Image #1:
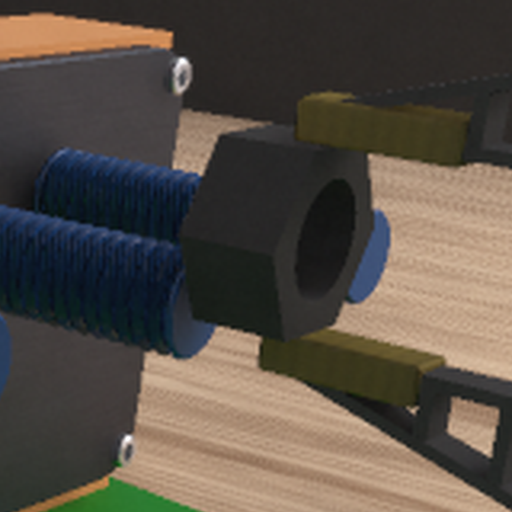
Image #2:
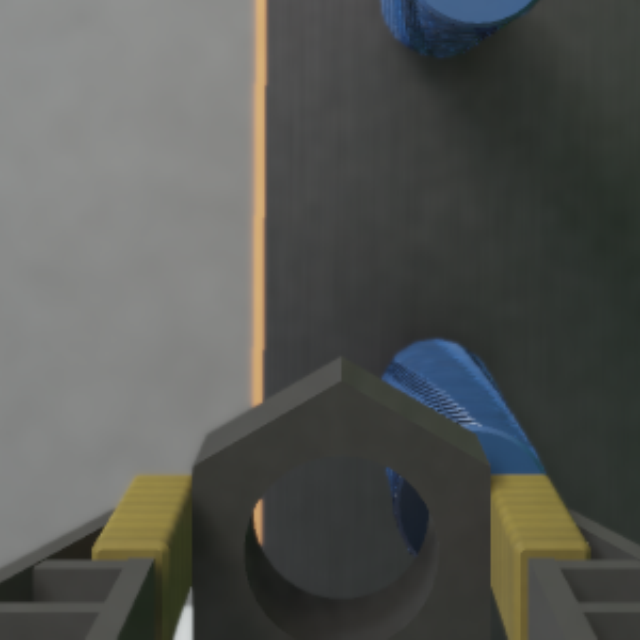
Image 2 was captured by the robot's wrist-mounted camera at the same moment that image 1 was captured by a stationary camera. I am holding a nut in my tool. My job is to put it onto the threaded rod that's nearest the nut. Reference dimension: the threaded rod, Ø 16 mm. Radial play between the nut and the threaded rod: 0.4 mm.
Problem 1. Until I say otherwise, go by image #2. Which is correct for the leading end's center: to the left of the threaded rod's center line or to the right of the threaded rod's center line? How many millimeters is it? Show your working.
Leading end at (341, 511), threaded rod at (473, 505)
Gap along the axis ≈ 2.7 mm
Pushed straight on, it lands at (341, 503)
Its miss has a component of 132.4 px to the left
Scale that way ≈ 10.29 px/mm
Offset = 132.4 / 10.29 = 12.9 mm
=> 12.9 mm left

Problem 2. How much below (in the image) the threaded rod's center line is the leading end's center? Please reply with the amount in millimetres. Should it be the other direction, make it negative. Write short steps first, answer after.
Leading end at (341, 511), threaded rod at (473, 505)
Gap along the axis ≈ 2.7 mm
Pushed straight on, it lands at (341, 503)
Its miss has a component of 1.9 px toward the top of the picture
Scale that way ≈ 10.29 px/mm
Offset = 1.9 / 10.29 = 0.2 mm
=> -0.2
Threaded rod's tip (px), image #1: (199, 307)
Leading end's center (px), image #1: (231, 220)
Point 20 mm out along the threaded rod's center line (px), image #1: (336, 340)
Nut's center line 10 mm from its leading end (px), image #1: (300, 235)
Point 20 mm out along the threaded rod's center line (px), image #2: (495, 568)
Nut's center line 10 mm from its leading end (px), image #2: (341, 541)
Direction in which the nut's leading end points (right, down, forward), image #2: [0.00, 0.00, 1.00]
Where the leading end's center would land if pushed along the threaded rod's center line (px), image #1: (213, 217)
